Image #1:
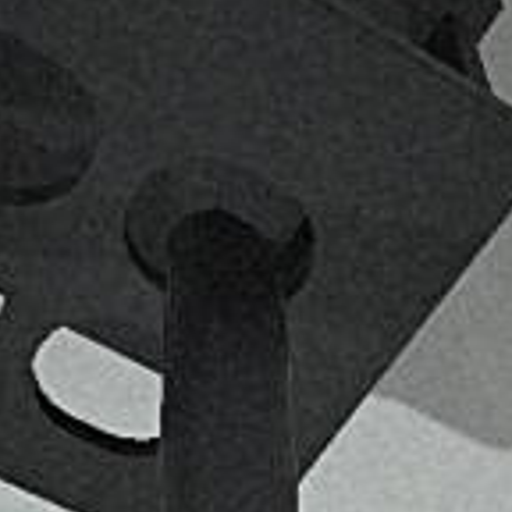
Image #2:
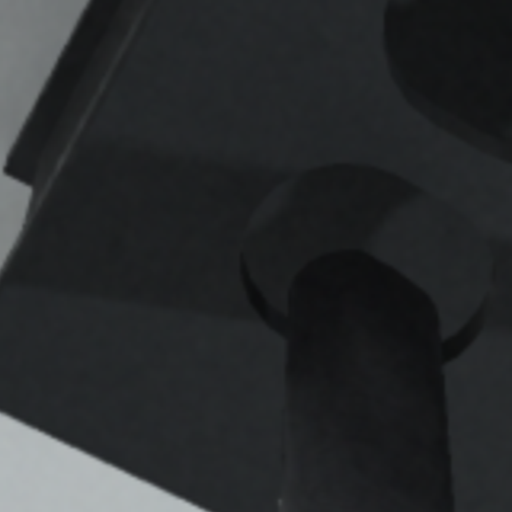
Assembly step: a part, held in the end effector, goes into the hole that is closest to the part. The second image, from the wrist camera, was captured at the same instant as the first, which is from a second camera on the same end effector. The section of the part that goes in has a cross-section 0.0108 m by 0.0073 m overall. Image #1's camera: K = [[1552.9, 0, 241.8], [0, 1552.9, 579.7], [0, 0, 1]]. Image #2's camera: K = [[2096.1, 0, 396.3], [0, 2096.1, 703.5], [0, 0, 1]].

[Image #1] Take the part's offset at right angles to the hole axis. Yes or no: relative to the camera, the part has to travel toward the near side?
No
